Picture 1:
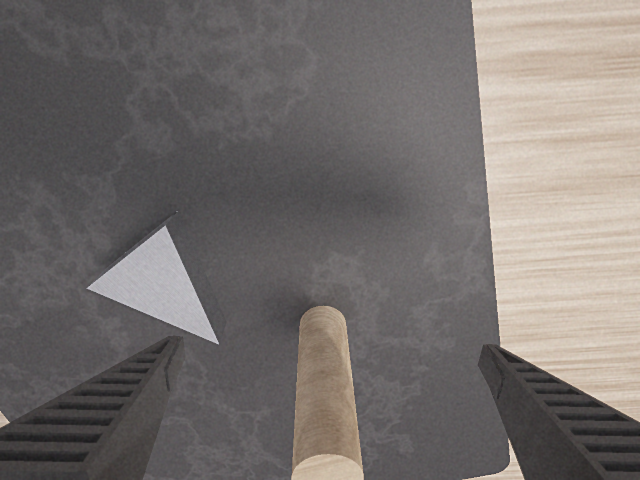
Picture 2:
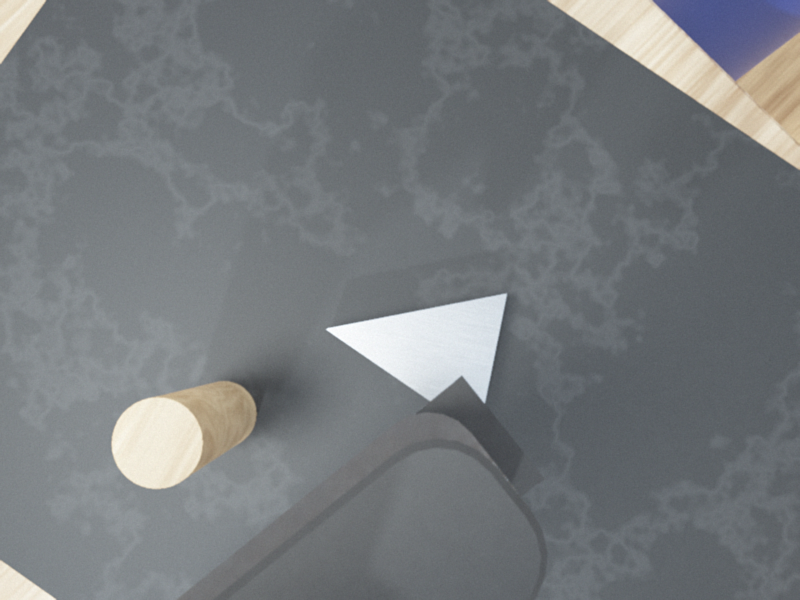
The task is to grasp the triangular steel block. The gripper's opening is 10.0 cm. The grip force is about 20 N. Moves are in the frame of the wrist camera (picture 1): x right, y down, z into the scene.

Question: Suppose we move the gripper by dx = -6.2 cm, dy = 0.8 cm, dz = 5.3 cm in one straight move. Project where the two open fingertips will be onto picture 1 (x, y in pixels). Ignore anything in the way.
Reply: (89, 334) and (304, 340)

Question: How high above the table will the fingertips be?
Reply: 4.0 cm

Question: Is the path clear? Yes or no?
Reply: No

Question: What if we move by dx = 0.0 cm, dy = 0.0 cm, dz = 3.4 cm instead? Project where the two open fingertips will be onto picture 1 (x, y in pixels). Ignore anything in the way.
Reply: (211, 325) and (448, 332)

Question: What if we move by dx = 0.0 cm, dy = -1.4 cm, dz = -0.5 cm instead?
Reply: (179, 306) and (485, 315)
